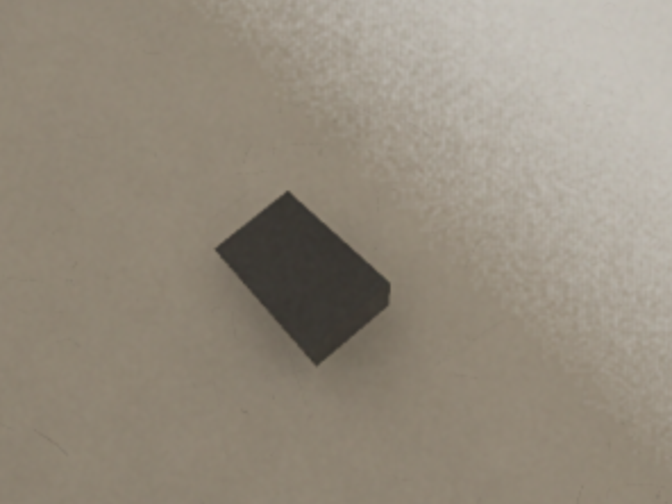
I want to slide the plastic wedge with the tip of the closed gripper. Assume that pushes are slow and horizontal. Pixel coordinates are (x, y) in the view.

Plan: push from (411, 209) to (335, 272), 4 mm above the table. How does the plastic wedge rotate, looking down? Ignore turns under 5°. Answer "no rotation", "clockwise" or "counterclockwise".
no rotation
